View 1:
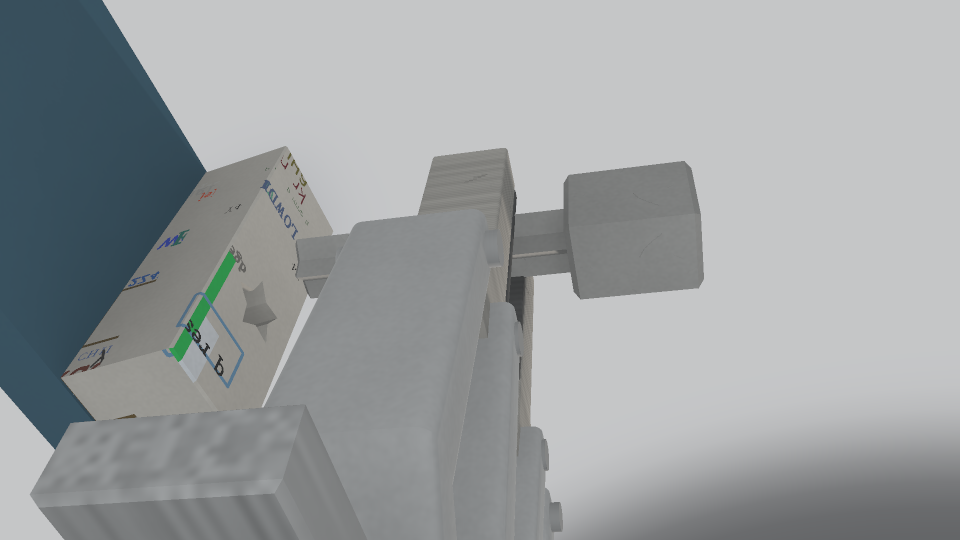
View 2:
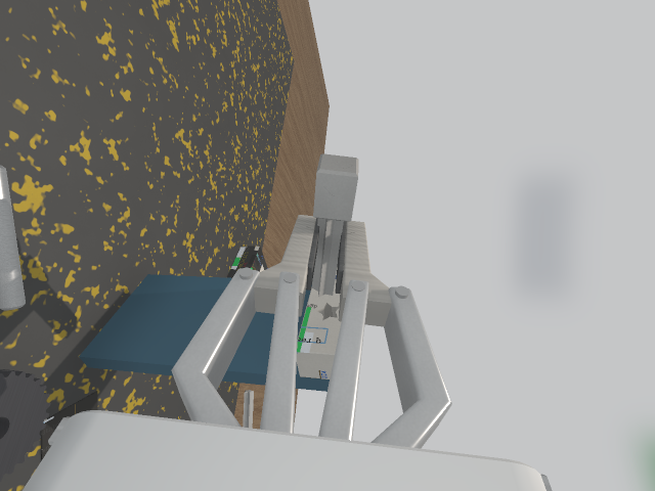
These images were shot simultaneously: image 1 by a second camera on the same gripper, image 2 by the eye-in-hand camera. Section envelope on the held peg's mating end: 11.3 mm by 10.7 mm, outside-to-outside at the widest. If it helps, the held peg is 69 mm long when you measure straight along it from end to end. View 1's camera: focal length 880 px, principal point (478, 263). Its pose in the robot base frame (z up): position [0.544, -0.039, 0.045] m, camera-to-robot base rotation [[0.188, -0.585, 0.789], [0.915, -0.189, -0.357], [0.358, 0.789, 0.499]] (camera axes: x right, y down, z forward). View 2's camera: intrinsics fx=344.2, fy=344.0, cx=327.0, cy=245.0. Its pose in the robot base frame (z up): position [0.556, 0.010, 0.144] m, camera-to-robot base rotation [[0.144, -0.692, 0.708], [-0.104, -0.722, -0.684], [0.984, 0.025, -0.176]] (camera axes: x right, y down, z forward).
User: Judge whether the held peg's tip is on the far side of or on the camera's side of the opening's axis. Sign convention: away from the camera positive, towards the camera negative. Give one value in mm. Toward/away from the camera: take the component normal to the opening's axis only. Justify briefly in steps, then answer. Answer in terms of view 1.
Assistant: View 1: tip at (303, 266), opening at (258, 309)
View 2: tip at (323, 290), opening at (328, 311)
Let g be the gap along the axis, d the offset away from view 1's camera, and s the offset downward in view 1
s ≈ -5.1 mm
In view 1 it looks 9.6 mm out along the axis: 0.87 g + 0.49 d + 0.01 s = 9.6
In view 2 it looks -1.2 mm across the axis (right is positive): 0.68 d + 0.73 s = -1.2
Solving: g = 9.0 mm, d = 3.7 mm
So: 3.7

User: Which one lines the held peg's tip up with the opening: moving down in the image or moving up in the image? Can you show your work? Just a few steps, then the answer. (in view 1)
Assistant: Tip at (303, 266), opening at (258, 309)
Gap along the axis ≈ 9.0 mm
Pushed straight in, it lands at (260, 278)
Its miss has a component of 28.7 px up in the image
Scale that way ≈ 5.58 px/mm
Offset = 28.7 / 5.58 = 5.1 mm
So: Down

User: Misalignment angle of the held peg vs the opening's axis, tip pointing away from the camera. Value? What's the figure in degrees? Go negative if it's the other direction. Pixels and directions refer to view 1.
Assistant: -4

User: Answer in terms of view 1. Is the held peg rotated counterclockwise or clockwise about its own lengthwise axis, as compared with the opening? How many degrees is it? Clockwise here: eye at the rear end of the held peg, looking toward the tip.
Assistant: 5 degrees counterclockwise

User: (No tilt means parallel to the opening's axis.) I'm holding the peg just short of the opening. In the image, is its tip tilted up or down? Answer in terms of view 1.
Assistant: Up
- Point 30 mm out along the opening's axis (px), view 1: (412, 266)
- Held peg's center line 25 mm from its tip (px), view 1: (439, 251)
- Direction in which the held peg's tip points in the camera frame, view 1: [-0.98, 0.10, 0.18]
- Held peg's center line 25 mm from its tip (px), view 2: (328, 252)
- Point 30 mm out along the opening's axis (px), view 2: (323, 265)
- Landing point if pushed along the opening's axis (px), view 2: (325, 302)
